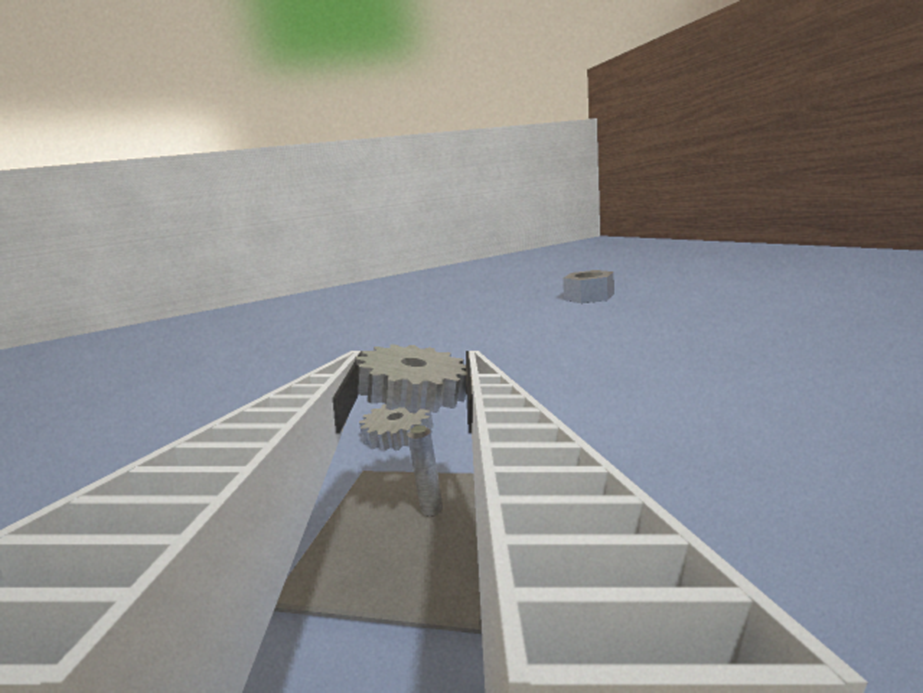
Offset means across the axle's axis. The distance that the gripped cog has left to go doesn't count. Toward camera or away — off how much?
2.1 mm toward the camera.
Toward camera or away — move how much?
2.1 mm away from the camera.
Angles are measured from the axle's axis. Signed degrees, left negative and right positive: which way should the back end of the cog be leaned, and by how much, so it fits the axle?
-14.2°
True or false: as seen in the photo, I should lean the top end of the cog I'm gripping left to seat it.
True
